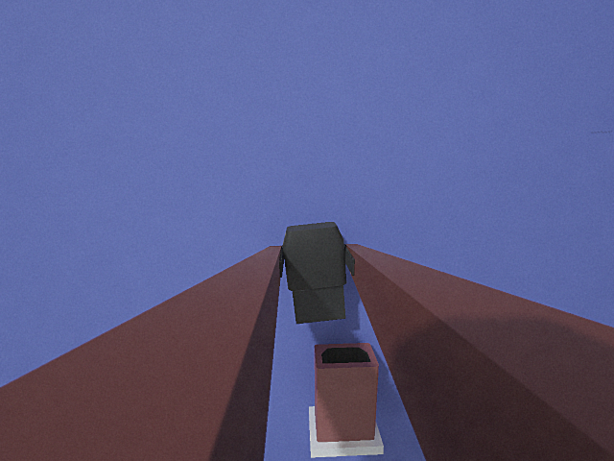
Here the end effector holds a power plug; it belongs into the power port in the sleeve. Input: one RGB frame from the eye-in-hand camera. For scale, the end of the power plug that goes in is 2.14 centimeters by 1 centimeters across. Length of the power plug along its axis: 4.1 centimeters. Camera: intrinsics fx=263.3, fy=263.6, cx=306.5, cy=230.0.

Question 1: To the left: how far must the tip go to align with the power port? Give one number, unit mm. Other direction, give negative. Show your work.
Tip at (319, 315), power port at (344, 354)
Gap along the axis ≈ 21.3 mm
Pushed straight in, it lands at (320, 356)
Its miss has a component of 24.8 px to the left
Scale that way ≈ 2.16 px/mm
Offset = 24.8 / 2.16 = 11.5 mm
Final answer: -11.5

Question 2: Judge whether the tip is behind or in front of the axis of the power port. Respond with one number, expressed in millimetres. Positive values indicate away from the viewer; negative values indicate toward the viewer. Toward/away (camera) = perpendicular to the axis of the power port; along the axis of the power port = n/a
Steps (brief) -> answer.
Tip at (319, 315), power port at (344, 354)
Gap along the axis ≈ 21.3 mm
Pushed straight in, it lands at (320, 356)
Its miss has a component of 3.5 px toward the viewer
Scale that way ≈ 1.47 px/mm
Offset = 3.5 / 1.47 = 2.4 mm
Final answer: -2.4

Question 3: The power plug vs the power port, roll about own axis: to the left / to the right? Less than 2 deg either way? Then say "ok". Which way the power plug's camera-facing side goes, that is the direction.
ok

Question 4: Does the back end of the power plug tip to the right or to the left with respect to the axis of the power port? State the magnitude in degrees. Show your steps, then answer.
Tip at (319, 315)
30 mm back along its center line: (313, 251)
If it were straight, that would be at (319, 250)
The difference has a component of 6.1 px to the left
At about 2.38 px/mm, that's 6.1 / 2.38 = 2.6 mm
Its back end leans asin(2.6 / 30) = 5° that way, so its tip points to the right
Final answer: 5 deg left
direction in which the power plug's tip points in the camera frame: [0.10, 0.97, 0.23]
